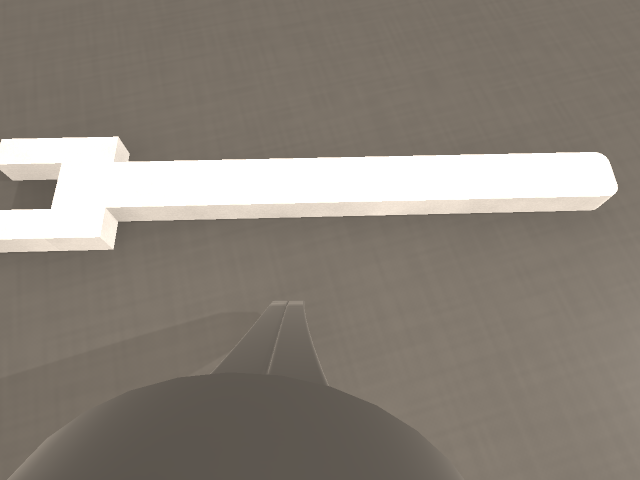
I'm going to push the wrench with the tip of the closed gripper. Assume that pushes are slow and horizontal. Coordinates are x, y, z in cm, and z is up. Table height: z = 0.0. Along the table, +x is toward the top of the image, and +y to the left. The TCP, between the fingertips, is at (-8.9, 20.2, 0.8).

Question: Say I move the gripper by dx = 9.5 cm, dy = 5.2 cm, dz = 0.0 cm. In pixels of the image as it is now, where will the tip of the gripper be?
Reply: (185, 114)

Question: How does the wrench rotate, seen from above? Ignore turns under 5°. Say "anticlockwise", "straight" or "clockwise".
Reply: clockwise
